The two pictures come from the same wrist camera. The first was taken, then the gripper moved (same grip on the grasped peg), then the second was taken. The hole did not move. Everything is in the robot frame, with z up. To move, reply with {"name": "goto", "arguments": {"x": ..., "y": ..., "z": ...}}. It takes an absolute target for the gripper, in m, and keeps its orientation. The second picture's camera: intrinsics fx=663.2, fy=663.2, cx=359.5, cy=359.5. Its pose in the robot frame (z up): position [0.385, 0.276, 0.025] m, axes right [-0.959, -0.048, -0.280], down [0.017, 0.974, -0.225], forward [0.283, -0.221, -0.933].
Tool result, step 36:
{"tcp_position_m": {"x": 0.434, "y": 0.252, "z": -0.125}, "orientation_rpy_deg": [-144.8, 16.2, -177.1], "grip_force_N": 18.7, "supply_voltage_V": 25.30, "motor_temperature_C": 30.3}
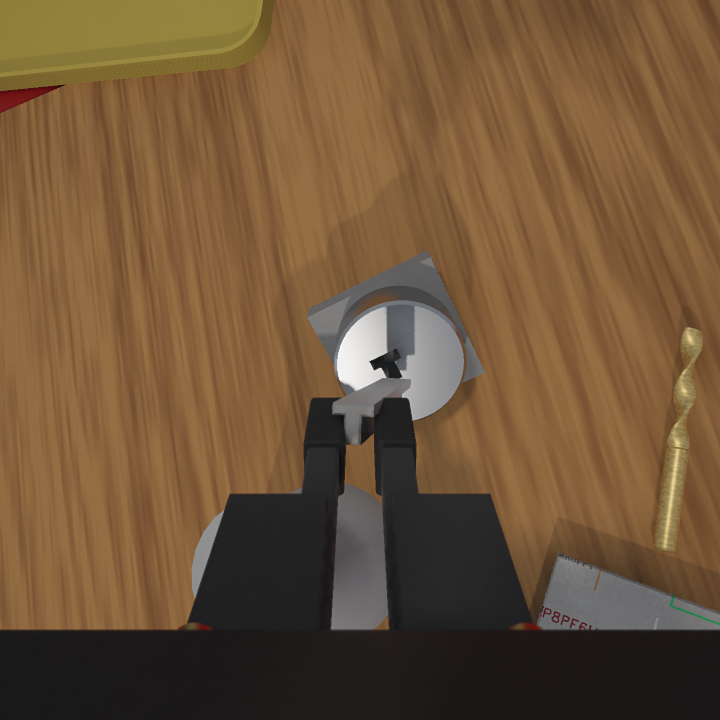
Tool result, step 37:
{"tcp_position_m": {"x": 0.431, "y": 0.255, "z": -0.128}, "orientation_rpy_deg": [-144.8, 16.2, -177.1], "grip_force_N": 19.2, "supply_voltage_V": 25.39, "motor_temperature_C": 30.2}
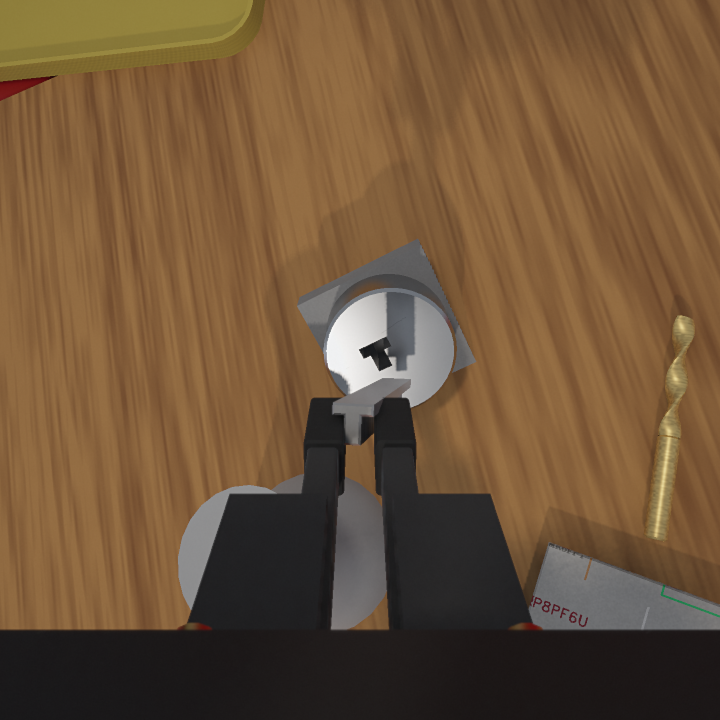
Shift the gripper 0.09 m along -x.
{"name": "goto", "arguments": {"x": 0.341, "y": 0.255, "z": -0.128}}
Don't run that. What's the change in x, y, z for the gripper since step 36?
{"x": -0.003, "y": 0.003, "z": -0.003}
